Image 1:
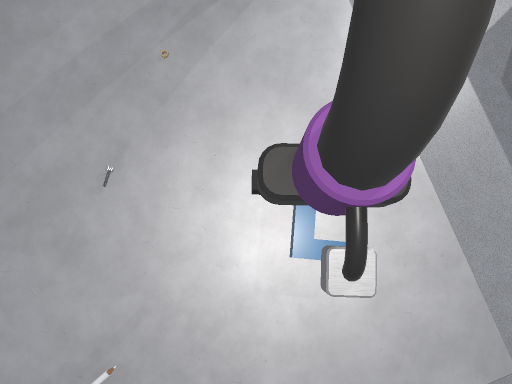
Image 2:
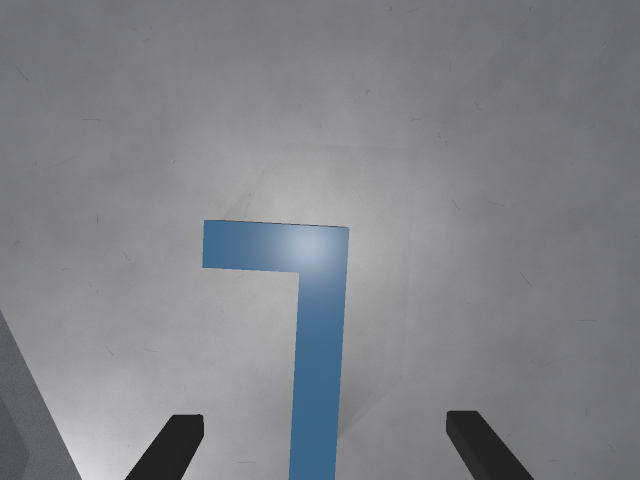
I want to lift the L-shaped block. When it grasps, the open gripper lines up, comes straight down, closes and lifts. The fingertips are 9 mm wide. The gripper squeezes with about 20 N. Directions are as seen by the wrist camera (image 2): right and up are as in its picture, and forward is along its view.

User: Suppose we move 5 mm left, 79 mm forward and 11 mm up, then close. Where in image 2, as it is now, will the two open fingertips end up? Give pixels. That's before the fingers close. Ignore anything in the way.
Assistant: (237, 338) and (391, 336)

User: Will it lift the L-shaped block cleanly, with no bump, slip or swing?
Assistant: Yes.

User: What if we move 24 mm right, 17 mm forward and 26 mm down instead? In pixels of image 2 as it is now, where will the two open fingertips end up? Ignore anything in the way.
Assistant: (275, 466) and (489, 463)

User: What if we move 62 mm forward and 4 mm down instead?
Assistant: (239, 375) and (407, 373)

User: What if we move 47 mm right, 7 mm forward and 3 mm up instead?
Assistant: (330, 407) and (559, 404)
